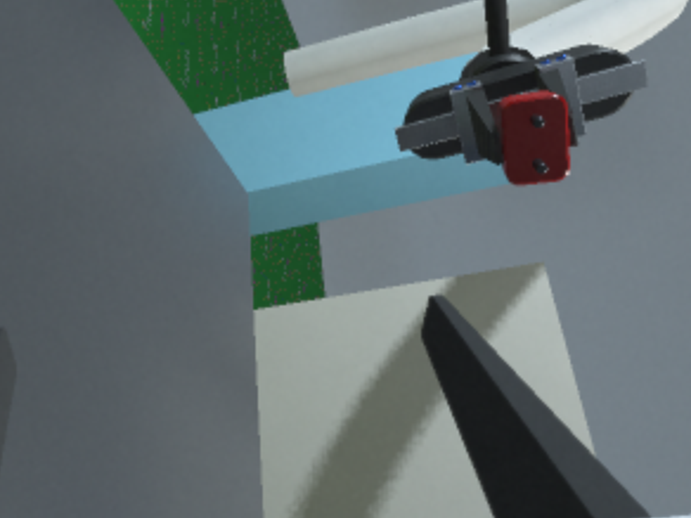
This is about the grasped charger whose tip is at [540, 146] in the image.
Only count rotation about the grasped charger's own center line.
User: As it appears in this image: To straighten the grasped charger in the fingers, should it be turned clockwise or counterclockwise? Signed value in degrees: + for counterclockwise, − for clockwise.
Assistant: +7
